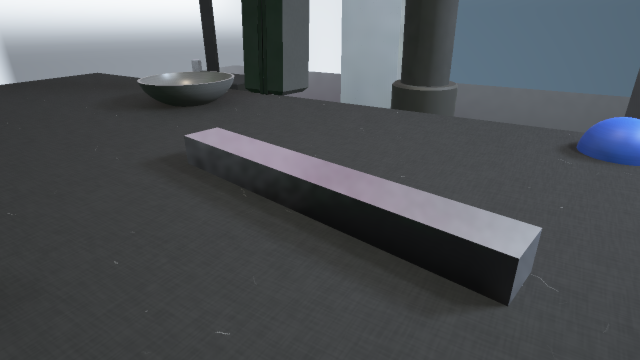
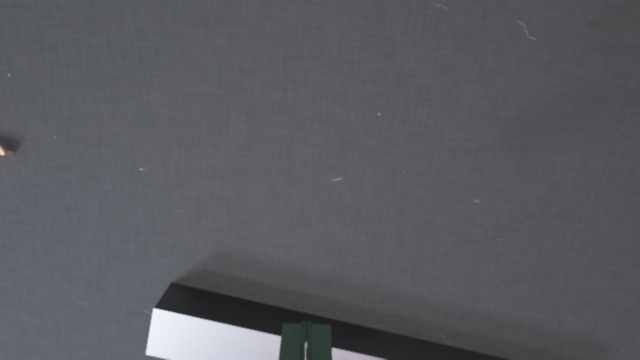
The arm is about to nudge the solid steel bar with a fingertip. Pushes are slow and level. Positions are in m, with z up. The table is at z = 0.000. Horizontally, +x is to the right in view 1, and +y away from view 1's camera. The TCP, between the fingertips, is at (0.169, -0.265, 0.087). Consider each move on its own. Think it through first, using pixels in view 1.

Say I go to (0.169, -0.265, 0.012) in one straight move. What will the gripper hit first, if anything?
Path of the gripper's tip: (277, 92) to (287, 281)
Height above the table: 0.087 m to 0.012 m
Nothing is in the way.
Answer: Nothing

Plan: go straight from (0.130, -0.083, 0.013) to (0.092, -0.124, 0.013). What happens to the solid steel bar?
Center of mass: (312, 185)
Path: (256, 141) to (197, 158)
Looking along the push, its line passes 0.096 m right of the center of mass.
Pushing on the right turns it counterclockwise.
Answer: It slides, and turns counterclockwise by about 15° (seen from above).

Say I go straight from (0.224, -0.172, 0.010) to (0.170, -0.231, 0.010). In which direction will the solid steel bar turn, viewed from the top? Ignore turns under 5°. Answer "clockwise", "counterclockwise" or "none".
Center of mass: (312, 185)
Path: (386, 187) to (293, 239)
Looking along the push, its line passes 0.034 m left of the center of mass.
Pushing on the left turns it clockwise.
Answer: clockwise

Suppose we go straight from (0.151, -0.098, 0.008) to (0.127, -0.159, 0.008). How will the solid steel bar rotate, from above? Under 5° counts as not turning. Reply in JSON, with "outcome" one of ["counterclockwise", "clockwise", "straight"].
Center of mass: (312, 185)
Path: (280, 152) to (235, 183)
Looking along the push, its line passes 0.052 m right of the center of mass.
Pushing on the right turns it counterclockwise.
Answer: {"outcome": "counterclockwise"}

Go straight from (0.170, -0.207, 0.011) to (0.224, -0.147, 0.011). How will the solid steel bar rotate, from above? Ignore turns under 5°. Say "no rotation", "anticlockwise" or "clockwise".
Center of mass: (312, 185)
Path: (296, 214) to (381, 172)
Looking along the push, its line passes 0.018 m right of the center of mass.
Pushing on the right turns it counterclockwise.
Answer: anticlockwise
